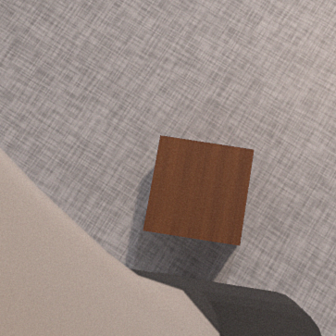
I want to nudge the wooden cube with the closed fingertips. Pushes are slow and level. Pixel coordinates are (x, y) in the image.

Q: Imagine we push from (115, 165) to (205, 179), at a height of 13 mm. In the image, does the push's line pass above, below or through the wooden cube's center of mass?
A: Above it

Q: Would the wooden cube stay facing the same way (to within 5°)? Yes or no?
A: No
